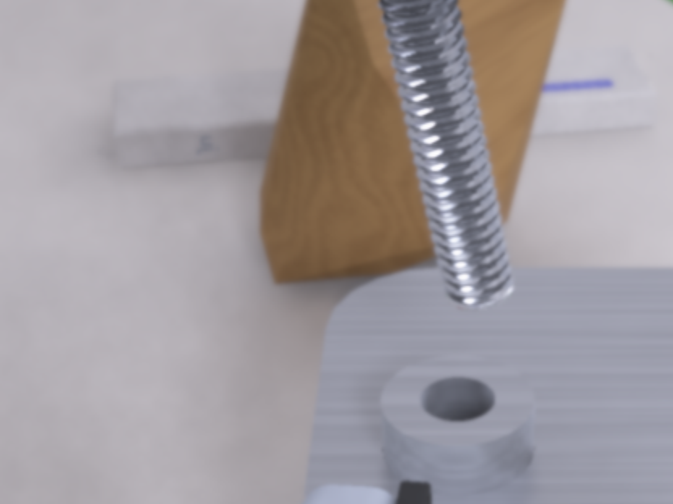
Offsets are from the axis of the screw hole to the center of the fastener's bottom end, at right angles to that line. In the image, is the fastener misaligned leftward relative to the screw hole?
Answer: No

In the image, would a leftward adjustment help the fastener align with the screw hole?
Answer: Yes

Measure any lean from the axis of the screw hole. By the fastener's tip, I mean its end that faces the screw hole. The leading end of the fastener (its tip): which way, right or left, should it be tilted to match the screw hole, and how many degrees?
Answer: Left, 10°

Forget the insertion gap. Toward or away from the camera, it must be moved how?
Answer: Away from the camera

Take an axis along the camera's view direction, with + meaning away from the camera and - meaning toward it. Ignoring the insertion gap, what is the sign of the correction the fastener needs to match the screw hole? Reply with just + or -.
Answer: +

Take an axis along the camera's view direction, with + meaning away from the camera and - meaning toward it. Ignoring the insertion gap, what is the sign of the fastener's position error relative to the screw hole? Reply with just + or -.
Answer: -
